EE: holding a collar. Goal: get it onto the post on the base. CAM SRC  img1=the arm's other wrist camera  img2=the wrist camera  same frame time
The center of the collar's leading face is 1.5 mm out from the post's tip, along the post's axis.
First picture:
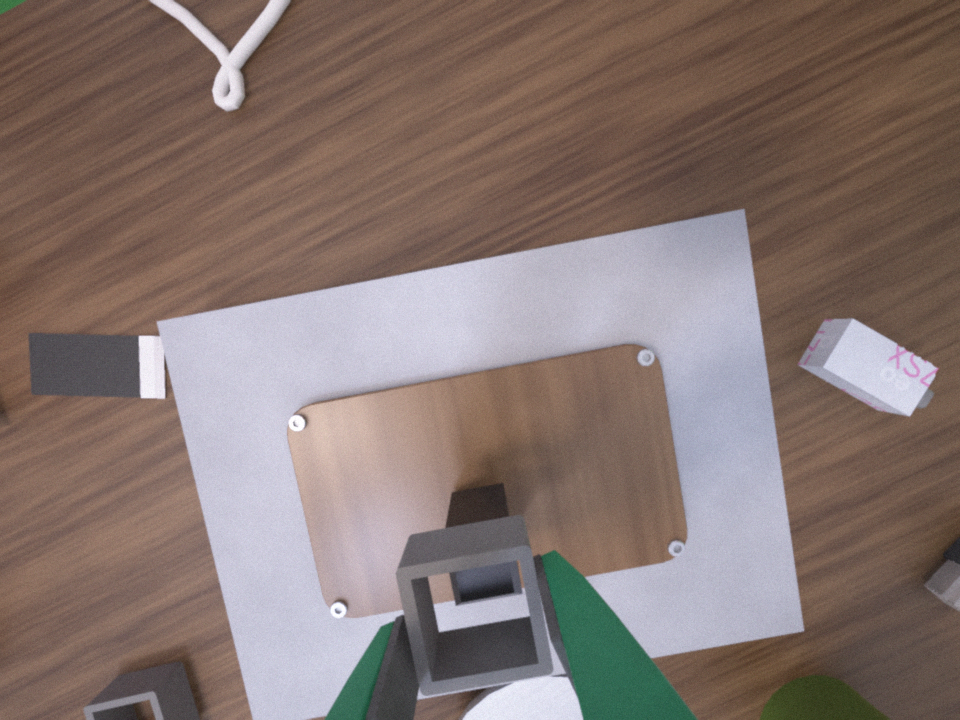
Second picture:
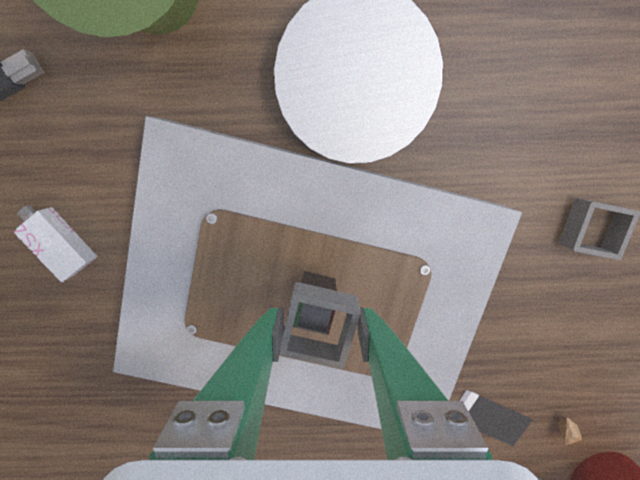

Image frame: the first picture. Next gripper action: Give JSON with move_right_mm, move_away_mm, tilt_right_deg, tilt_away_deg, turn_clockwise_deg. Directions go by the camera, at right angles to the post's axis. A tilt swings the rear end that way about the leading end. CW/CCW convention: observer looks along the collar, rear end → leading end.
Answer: {"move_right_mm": 1.8, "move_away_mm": -1.1, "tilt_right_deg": 0, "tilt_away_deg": 0, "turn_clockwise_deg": 0}
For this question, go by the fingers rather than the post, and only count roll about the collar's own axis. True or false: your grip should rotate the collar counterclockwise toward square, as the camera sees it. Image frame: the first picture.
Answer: True
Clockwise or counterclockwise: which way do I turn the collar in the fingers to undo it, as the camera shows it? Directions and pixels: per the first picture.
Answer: counterclockwise
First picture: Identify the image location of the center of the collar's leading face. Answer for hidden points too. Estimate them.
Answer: (476, 579)
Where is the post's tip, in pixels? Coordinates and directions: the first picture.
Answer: (482, 572)
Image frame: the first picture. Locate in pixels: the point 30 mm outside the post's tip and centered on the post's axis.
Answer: (483, 668)
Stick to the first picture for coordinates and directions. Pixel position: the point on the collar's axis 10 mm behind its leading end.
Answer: (475, 606)
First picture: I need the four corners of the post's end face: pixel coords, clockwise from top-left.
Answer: (451, 551), (504, 541), (514, 593), (461, 602)
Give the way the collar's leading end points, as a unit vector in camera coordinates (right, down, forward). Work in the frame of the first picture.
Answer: [0.01, -0.07, 1.00]
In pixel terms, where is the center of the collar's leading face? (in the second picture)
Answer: (319, 317)
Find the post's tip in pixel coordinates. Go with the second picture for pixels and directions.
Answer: (315, 316)
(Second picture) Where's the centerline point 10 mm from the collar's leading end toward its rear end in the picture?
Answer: (319, 327)
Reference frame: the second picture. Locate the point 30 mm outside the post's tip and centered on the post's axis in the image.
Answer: (313, 349)
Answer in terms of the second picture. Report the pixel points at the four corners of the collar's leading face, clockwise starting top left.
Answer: (295, 281), (358, 295), (341, 351), (281, 338)
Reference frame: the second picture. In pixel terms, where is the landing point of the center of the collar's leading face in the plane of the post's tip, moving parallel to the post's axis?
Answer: (319, 316)
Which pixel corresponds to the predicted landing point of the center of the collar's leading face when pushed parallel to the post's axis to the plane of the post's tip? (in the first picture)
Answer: (476, 576)
